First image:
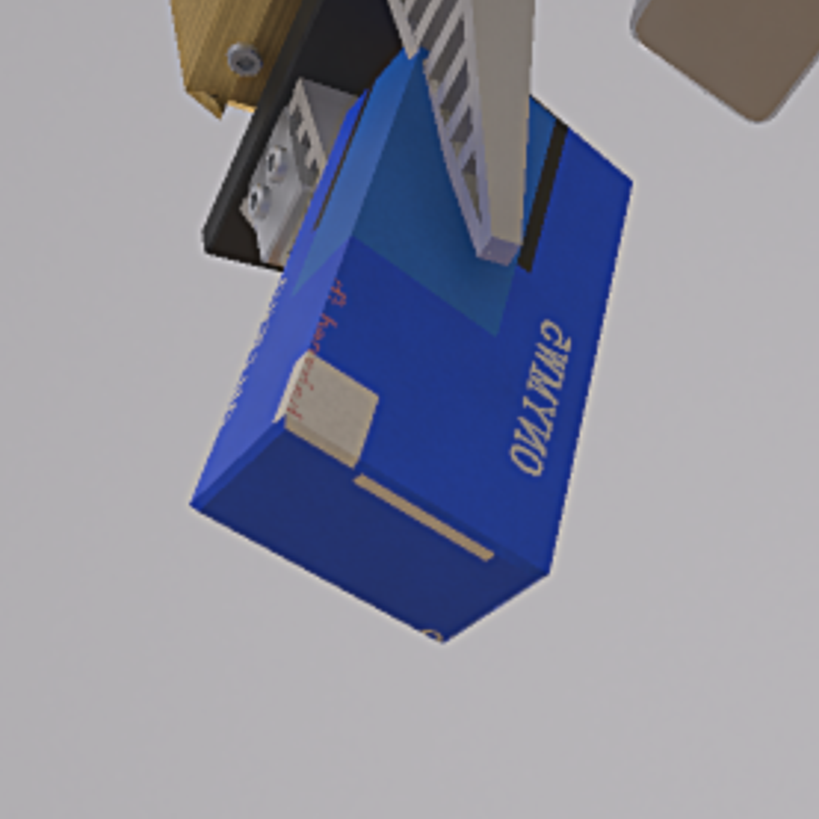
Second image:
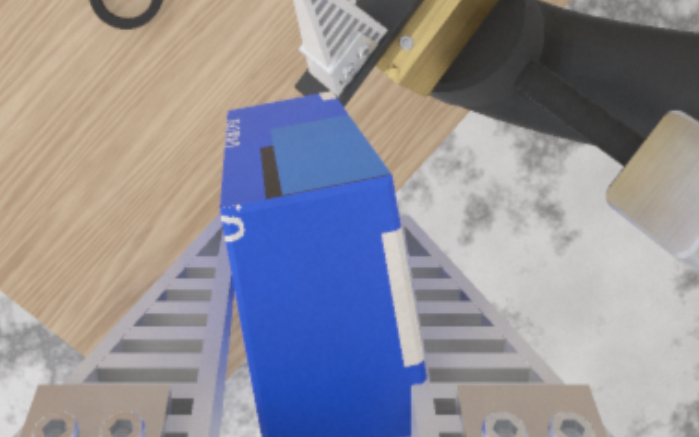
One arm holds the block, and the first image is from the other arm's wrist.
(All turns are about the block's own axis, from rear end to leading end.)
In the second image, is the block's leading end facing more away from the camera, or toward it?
away

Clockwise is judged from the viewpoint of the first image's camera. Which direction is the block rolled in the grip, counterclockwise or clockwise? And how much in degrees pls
clockwise, 10 degrees

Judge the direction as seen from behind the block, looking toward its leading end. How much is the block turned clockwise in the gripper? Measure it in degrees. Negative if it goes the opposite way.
-10
